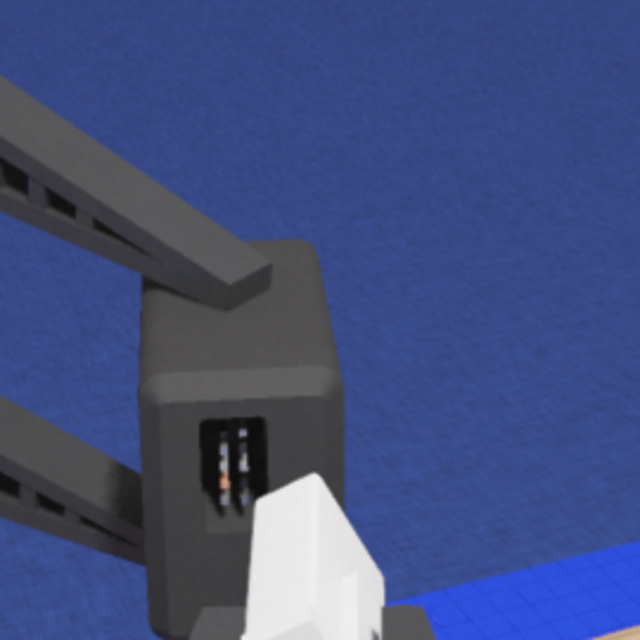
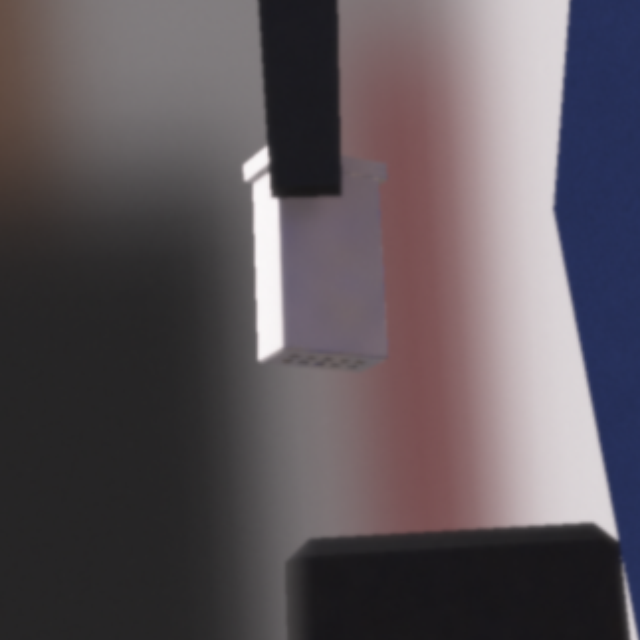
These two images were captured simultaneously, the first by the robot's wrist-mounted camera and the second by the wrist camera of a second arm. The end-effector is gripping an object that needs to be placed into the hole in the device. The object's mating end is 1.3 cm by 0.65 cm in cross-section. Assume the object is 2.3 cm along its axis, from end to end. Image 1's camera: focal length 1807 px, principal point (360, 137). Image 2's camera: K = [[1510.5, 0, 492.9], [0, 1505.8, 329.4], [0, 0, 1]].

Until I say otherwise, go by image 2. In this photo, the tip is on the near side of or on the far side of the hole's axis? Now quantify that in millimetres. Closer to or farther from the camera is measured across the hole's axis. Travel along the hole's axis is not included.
6.8 mm to the far side

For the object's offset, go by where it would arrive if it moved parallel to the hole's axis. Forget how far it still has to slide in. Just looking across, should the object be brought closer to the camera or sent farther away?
closer

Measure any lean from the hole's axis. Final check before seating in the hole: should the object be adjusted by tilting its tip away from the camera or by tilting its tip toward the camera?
It should be adjusted by tilting its tip 5.1° toward the camera.

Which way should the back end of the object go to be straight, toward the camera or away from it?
Away from the camera, by 5.1°.

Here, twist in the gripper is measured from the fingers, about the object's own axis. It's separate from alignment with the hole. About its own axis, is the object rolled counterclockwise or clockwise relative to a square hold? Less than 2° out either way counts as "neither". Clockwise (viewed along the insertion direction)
Counterclockwise

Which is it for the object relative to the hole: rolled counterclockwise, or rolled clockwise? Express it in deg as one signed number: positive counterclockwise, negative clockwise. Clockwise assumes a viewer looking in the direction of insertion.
28.2

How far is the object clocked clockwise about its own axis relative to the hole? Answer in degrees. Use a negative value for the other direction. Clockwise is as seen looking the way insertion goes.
-28.2
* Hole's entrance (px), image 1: (234, 475)
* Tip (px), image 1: (319, 541)
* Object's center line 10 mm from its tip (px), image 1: (318, 606)
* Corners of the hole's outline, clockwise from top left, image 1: (198, 419), (267, 415), (269, 530), (202, 534)
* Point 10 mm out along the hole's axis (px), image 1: (238, 528)
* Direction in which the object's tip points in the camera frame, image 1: [-0.01, -0.34, 0.94]
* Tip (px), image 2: (324, 361)
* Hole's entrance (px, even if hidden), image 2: (396, 550)
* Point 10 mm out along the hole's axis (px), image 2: (391, 454)
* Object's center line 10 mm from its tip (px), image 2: (320, 275)
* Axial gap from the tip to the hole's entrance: 23.1 mm
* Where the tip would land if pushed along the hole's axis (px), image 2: (333, 568)
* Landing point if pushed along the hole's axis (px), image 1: (301, 416)

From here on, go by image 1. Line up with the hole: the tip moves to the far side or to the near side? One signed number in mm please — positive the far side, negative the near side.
5.9

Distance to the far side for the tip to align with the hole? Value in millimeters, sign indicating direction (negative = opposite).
5.9
